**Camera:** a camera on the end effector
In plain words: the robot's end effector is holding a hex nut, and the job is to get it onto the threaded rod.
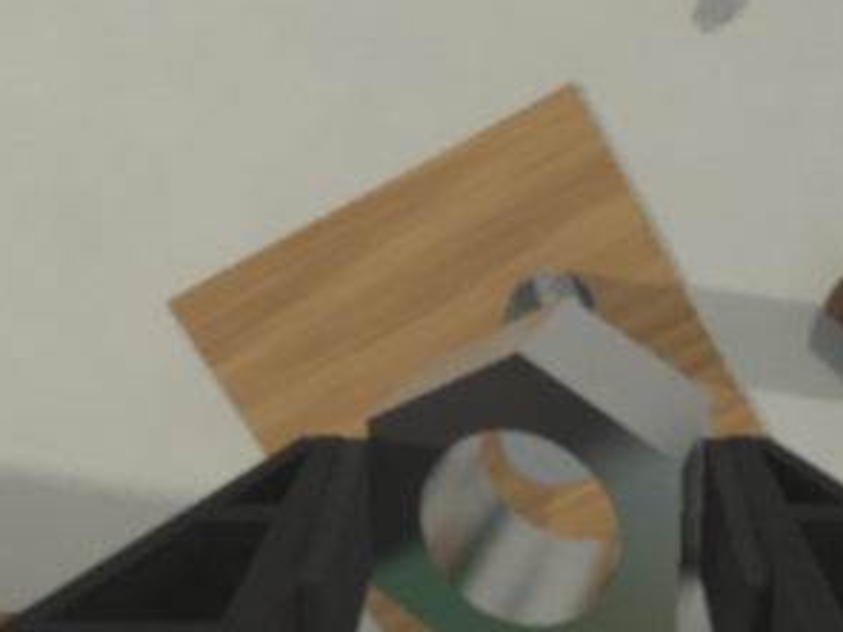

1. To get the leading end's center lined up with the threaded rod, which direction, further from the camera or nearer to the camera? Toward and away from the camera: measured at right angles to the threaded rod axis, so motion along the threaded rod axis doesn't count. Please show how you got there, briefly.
Leading end at (567,454), threaded rod at (555,434)
Gap along the axis ≈ 59.5 mm
Pushed straight on, it lands at (558,277)
Its miss has a component of 157.6 px nearer to the camera
Scale that way ≈ 5.77 px/mm
Offset = 157.6 / 5.77 = 27.3 mm
Final answer: further
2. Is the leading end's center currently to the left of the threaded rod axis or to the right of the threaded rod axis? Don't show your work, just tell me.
right
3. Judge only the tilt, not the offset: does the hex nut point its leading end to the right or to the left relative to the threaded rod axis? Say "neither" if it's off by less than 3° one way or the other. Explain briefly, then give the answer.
Leading end at (567,454)
10 mm back along its center line: (539,496)
If it were straight, that would be at (570,500)
The difference has a component of 30.1 px to the left
At about 9.71 px/mm, that's 30.1 / 9.71 = 3.1 mm
Its rear end leans asin(3.1 / 10) = 18° that way, so its leading end points to the right
Final answer: right
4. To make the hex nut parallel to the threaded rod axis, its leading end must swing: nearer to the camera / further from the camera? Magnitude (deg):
2° nearer
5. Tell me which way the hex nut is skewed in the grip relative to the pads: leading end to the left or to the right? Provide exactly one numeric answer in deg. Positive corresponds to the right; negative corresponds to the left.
18
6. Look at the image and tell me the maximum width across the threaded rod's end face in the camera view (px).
110
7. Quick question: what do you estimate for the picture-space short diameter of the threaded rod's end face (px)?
100
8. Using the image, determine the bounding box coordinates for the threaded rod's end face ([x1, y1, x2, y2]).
[501, 384, 610, 484]
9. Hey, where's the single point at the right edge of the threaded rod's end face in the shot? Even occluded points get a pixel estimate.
(610,432)
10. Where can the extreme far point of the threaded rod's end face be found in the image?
(557,484)
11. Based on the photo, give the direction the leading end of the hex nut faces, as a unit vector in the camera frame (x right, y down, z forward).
[0.31, -0.21, 0.93]
